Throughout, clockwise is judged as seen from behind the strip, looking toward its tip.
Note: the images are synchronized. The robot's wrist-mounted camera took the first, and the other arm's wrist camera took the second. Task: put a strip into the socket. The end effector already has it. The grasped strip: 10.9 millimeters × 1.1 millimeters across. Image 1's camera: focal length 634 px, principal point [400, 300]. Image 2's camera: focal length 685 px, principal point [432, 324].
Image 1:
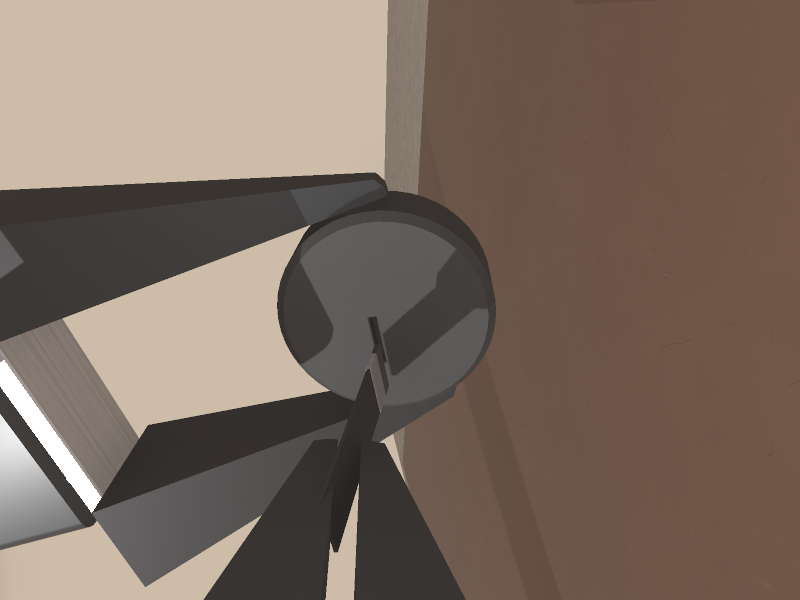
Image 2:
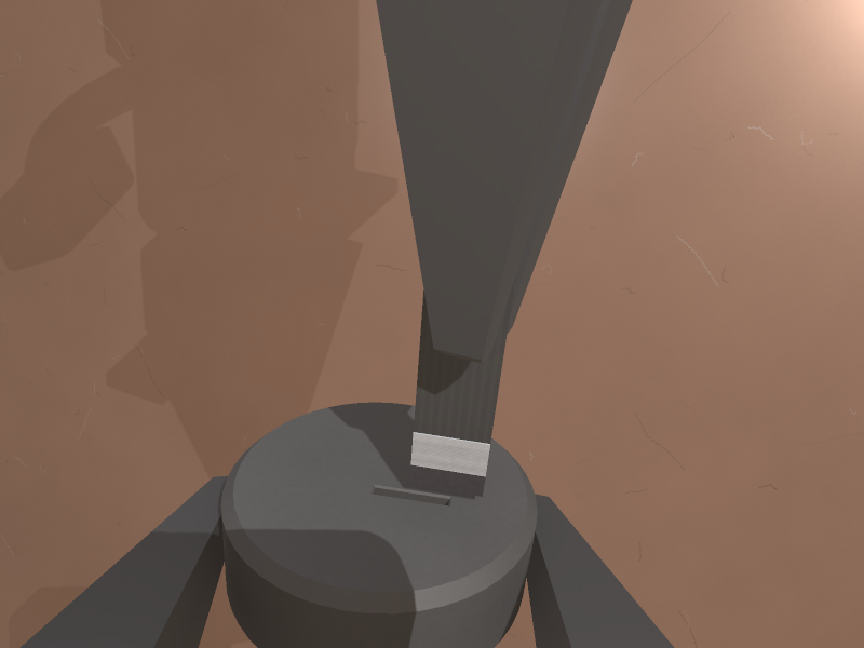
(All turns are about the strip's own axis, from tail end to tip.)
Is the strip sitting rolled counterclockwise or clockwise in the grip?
Counterclockwise
